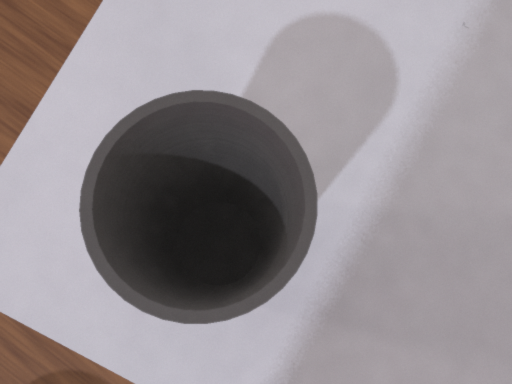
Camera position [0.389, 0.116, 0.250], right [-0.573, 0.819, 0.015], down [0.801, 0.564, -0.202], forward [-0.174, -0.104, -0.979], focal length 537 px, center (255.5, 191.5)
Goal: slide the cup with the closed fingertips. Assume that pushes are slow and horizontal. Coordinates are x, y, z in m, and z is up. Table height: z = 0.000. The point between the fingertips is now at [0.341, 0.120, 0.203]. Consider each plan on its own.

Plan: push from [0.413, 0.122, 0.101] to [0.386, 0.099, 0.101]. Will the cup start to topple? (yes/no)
yes

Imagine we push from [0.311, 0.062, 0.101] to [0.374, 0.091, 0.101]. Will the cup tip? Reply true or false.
true
